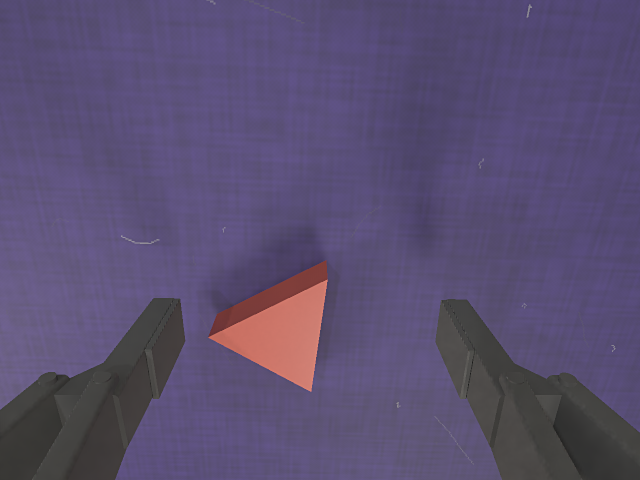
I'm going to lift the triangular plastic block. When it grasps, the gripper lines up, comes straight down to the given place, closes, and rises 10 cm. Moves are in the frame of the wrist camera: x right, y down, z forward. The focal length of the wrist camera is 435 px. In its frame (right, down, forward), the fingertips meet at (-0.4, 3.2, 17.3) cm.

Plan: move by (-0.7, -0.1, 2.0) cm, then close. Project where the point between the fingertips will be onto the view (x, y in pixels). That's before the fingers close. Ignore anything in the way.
(297, 308)

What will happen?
It's held firmly, and lifts cleanly.

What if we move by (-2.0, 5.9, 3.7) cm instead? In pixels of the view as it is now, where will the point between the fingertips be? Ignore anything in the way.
(271, 429)

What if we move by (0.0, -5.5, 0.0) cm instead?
(311, 183)

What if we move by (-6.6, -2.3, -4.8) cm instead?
(78, 272)
